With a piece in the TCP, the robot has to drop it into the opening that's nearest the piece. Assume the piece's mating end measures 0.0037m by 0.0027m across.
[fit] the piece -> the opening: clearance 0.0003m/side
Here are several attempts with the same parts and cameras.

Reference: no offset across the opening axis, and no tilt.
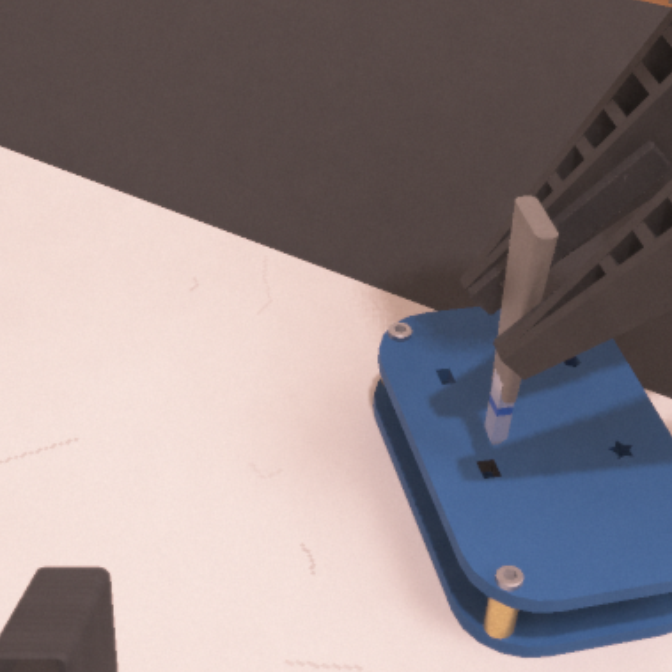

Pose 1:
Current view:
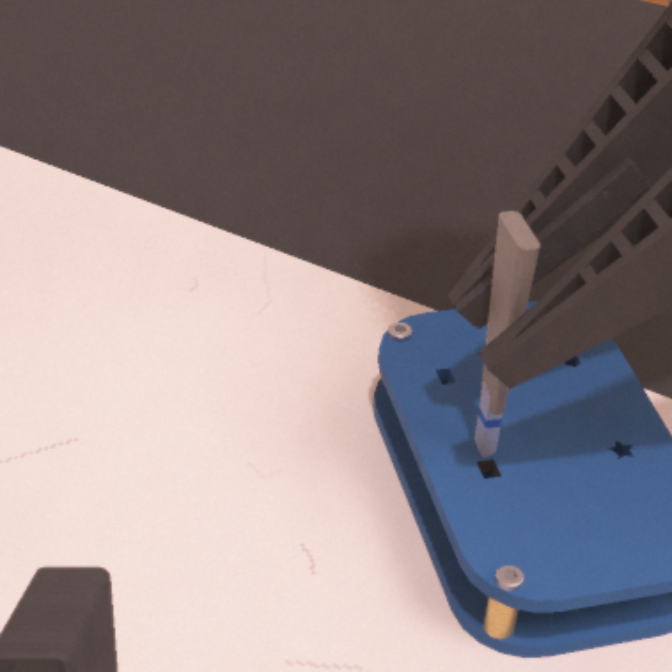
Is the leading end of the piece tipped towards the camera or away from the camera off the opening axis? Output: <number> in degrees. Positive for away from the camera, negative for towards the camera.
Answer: -3

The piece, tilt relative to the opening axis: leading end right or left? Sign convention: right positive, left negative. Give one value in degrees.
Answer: +1

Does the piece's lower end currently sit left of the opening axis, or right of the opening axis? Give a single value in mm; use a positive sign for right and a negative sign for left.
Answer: -1.3

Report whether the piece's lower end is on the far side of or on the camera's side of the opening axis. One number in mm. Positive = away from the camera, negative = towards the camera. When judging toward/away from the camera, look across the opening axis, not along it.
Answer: +3.2
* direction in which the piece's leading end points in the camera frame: [-0.09, 0.77, 0.63]

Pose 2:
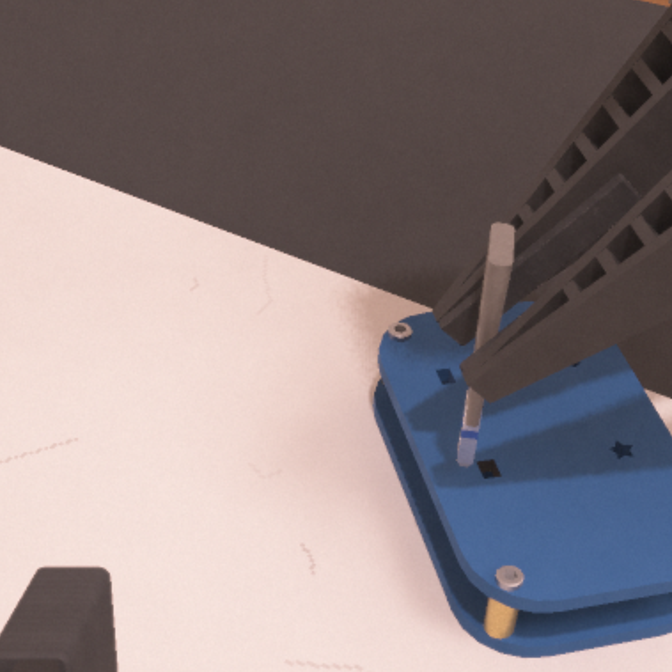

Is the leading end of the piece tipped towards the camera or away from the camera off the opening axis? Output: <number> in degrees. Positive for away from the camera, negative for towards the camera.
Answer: 0

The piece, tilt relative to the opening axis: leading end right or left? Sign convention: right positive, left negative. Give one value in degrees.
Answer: 0

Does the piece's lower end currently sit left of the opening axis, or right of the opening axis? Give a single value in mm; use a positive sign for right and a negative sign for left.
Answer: -4.3

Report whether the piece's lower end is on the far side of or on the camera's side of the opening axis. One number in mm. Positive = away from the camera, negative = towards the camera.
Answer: -2.1
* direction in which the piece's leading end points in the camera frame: [-0.10, 0.73, 0.67]

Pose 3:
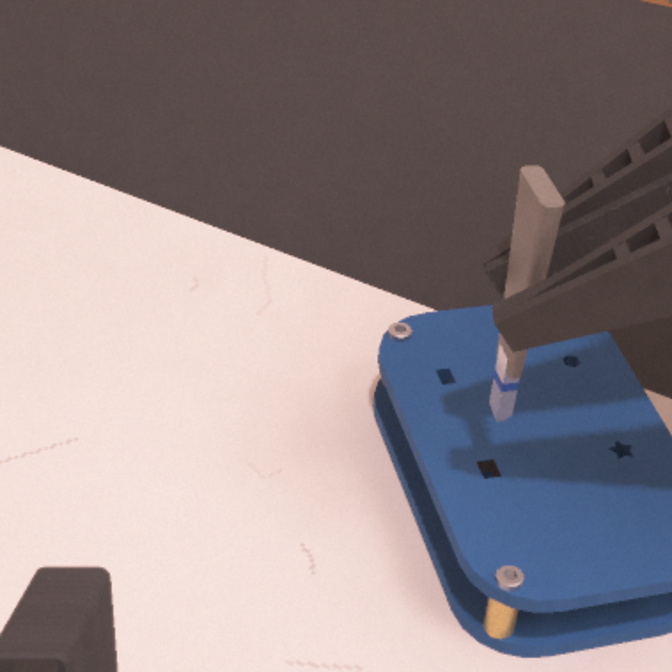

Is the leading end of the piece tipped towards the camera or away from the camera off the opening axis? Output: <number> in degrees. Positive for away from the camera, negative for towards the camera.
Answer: 0

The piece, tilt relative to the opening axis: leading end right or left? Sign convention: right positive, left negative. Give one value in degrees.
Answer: 0

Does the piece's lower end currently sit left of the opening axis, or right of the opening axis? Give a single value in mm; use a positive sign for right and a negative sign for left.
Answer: +0.1
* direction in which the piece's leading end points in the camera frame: [-0.10, 0.73, 0.67]

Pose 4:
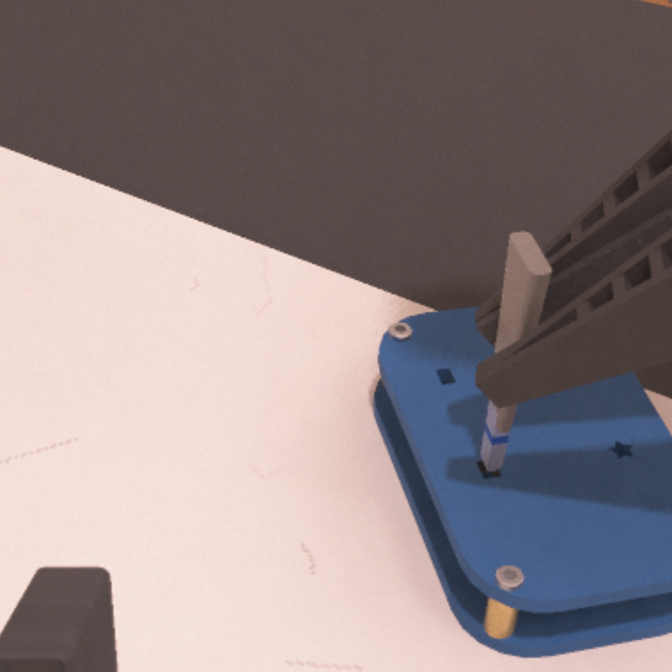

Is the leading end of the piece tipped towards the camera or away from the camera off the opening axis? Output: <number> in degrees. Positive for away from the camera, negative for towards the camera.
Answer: 0

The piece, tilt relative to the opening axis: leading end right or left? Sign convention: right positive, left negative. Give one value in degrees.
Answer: 0

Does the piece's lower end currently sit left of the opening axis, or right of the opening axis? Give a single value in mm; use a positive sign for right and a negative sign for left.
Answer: +0.1

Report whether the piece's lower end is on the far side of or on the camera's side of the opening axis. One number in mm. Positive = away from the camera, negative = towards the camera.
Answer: +0.1
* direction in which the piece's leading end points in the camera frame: [-0.10, 0.73, 0.67]
